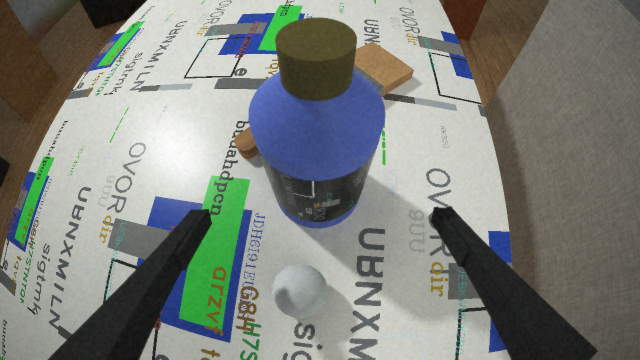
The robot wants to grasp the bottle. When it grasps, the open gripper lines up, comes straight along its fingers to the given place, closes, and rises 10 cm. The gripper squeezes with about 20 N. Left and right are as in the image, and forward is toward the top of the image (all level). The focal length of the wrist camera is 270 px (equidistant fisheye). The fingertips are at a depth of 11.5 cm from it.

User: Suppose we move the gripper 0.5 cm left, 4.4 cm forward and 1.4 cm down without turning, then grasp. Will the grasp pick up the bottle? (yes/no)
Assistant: yes

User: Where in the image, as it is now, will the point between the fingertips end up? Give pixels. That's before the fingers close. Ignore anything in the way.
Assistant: (312, 148)
